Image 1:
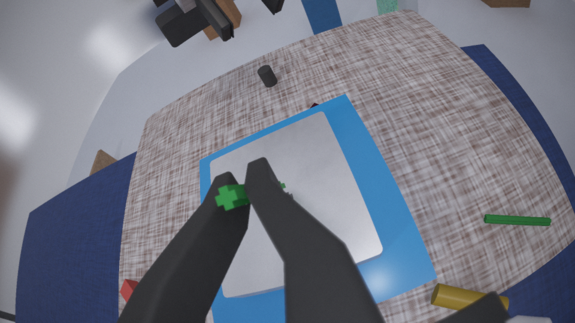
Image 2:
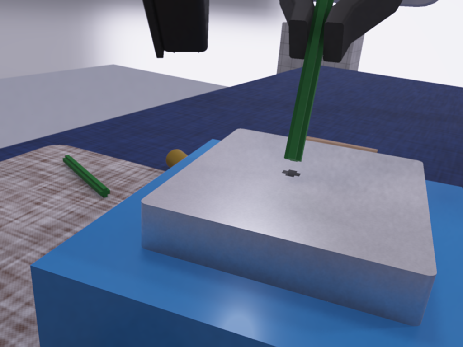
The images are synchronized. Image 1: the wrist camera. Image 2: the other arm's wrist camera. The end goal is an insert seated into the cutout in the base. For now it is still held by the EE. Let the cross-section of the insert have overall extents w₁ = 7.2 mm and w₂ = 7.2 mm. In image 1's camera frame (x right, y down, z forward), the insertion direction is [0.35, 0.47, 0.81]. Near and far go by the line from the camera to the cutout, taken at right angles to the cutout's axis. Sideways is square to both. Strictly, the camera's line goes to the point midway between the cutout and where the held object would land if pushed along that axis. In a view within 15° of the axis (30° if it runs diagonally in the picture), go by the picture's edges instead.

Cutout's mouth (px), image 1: [287, 198]
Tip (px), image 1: [279, 187]
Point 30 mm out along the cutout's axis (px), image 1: [266, 178]
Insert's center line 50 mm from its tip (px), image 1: [253, 192]
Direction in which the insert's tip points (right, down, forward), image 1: [0.18, 0.05, 0.98]
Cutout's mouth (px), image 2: [291, 173]
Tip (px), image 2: [292, 159]
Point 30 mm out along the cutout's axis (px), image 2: [300, 107]
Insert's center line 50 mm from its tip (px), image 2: [315, 49]
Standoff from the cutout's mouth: 8.0 mm
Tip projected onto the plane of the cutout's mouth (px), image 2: [290, 177]
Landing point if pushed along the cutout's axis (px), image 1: [284, 192]
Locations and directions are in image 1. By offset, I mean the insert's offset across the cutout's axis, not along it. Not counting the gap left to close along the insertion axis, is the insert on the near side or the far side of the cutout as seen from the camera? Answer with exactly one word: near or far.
far
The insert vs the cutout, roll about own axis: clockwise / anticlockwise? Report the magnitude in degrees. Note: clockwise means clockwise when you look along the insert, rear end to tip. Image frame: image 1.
Clockwise, 0.8°
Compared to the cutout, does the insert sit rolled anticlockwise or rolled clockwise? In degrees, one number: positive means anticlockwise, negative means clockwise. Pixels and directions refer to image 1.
-0.8
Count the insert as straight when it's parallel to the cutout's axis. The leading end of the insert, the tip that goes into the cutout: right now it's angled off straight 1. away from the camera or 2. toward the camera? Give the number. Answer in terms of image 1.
1
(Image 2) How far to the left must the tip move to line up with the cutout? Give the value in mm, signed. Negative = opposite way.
-0.2
